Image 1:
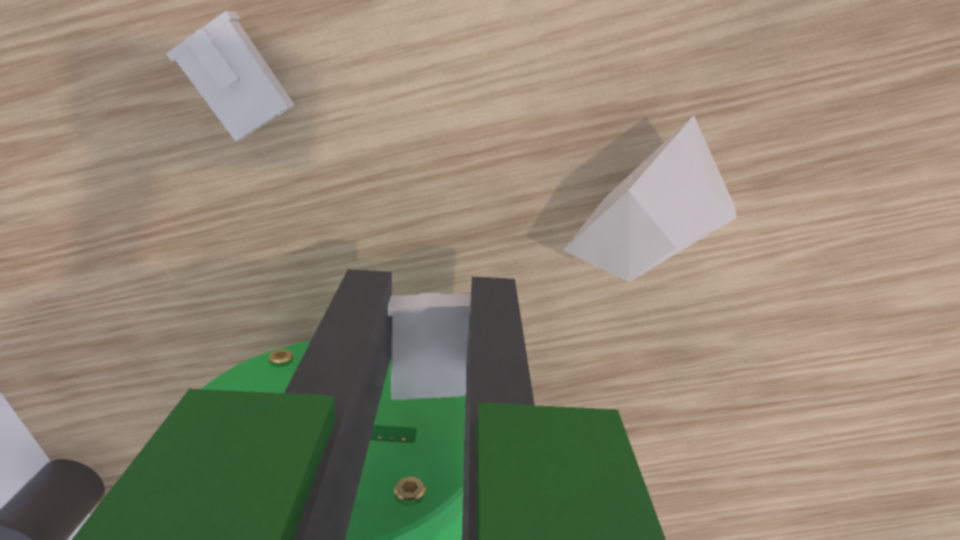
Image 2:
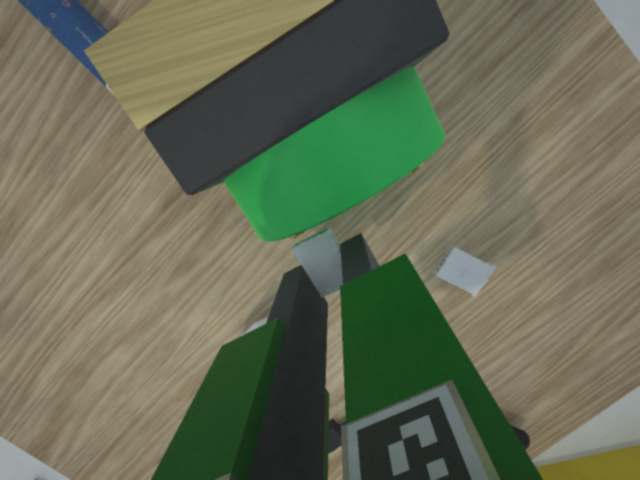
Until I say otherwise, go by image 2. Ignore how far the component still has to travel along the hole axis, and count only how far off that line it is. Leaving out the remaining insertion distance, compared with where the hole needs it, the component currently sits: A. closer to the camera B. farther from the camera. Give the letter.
B
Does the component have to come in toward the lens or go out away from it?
in
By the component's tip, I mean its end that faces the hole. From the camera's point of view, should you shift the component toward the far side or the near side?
The near side
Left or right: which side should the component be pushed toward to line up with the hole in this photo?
right
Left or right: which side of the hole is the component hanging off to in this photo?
left
